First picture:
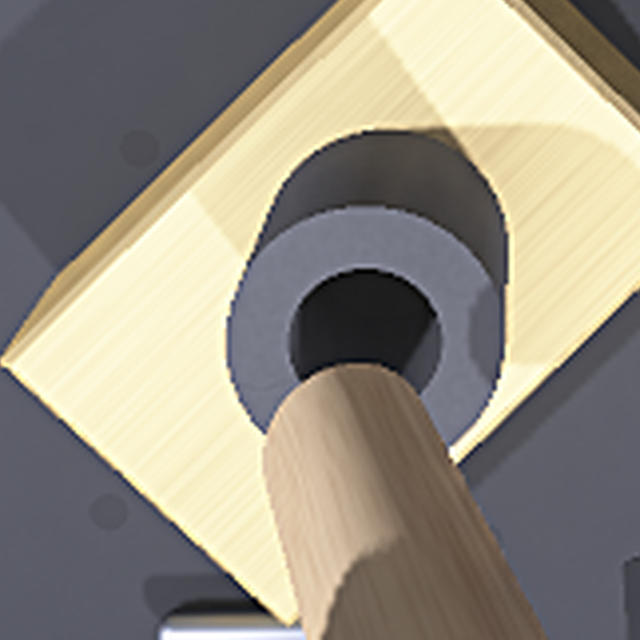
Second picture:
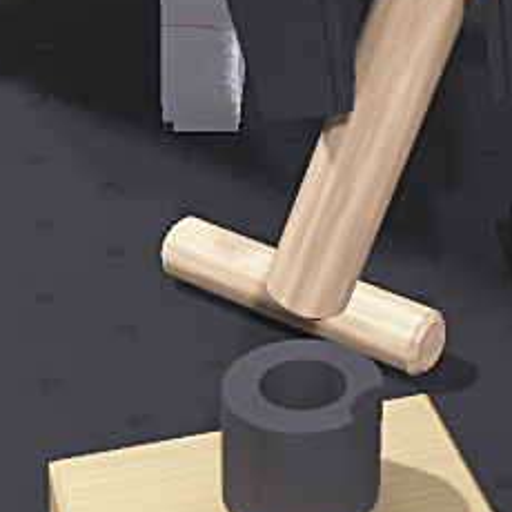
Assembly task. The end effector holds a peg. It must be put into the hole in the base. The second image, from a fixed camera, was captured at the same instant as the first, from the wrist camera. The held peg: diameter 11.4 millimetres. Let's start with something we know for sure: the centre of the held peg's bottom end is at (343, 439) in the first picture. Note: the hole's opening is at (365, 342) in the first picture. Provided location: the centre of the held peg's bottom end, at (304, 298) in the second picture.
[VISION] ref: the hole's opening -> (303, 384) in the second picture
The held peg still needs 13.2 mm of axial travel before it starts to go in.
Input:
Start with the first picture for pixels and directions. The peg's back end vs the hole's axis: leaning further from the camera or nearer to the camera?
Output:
Nearer

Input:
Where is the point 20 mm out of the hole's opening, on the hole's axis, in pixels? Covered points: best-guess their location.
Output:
(331, 498)

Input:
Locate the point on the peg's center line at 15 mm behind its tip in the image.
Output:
(388, 552)

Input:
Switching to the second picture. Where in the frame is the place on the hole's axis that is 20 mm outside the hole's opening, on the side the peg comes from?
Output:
(305, 253)

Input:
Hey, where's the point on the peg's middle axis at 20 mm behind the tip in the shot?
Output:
(353, 174)

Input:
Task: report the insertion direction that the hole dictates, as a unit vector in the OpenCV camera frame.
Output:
[-0.06, 0.95, 0.32]

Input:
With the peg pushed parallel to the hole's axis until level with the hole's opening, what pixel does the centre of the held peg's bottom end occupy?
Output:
(302, 384)

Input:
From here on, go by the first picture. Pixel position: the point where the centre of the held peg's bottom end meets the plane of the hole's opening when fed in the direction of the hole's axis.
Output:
(365, 343)
